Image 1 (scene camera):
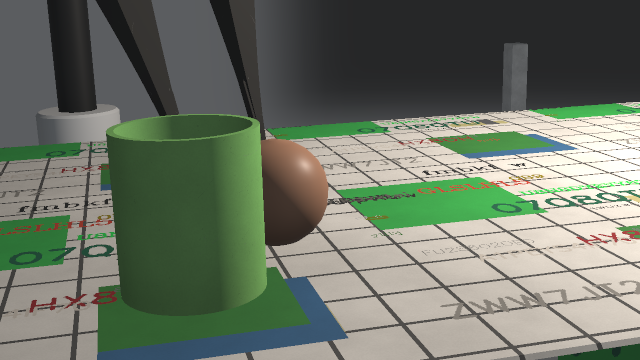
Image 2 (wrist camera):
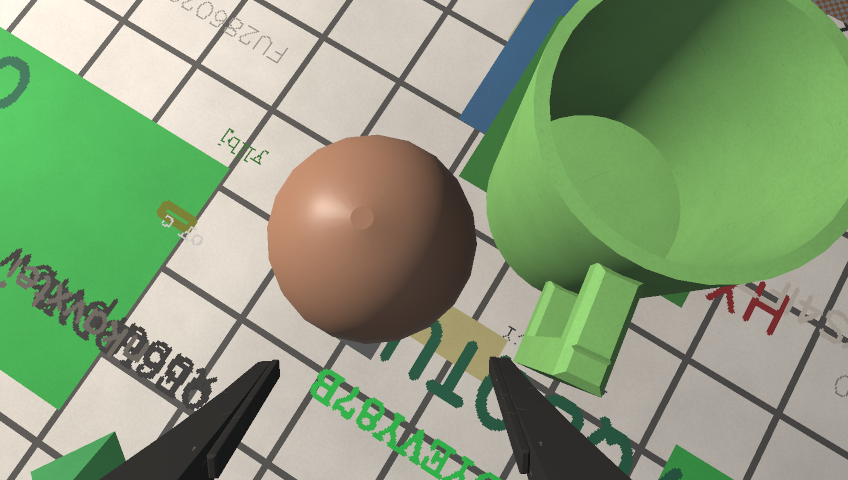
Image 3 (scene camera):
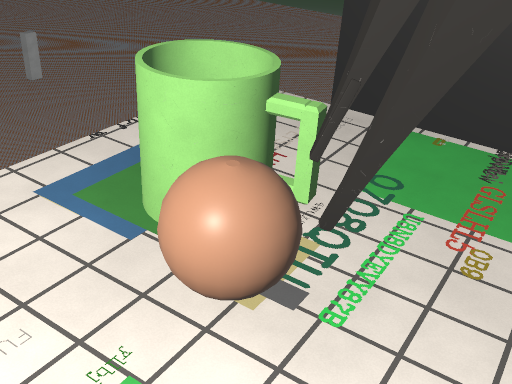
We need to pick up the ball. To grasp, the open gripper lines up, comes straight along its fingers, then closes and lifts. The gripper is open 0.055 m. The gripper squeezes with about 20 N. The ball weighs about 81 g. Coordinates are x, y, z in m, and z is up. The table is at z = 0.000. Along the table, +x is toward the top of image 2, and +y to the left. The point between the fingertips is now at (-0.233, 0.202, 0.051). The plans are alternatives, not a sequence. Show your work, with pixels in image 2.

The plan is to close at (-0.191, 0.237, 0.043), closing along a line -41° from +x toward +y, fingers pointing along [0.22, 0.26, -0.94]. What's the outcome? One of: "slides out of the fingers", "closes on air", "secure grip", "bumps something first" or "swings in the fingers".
Open fingertips: (200, 286) and (329, 146)
Their height above the table: 0.043 m
Way in: a finger hits the ball at (340, 147).
Answer: bumps something first

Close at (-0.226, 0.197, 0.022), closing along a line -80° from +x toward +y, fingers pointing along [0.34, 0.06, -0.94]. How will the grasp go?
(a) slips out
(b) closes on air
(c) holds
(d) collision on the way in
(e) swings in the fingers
Open fingertips: (321, 351) and (489, 320)
Their height above the table: 0.022 m
Way in: a finger hits the mug at (548, 373).
Answer: d
